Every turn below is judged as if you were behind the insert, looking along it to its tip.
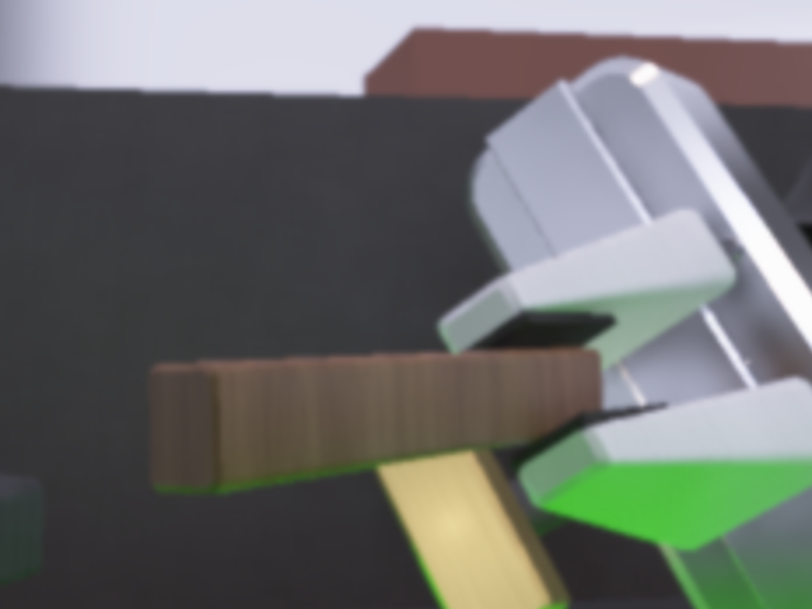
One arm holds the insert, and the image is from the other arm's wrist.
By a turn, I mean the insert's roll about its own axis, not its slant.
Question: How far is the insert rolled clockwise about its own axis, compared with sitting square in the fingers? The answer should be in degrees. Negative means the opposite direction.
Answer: -29
